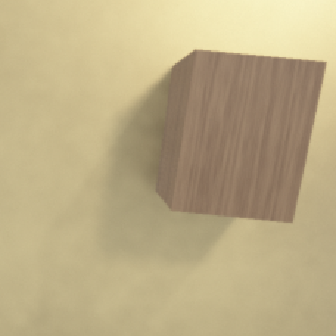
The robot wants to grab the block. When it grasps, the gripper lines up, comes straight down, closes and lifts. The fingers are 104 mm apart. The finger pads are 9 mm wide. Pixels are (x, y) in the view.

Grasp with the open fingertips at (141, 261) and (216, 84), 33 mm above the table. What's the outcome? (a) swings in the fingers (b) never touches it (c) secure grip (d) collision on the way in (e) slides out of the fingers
d
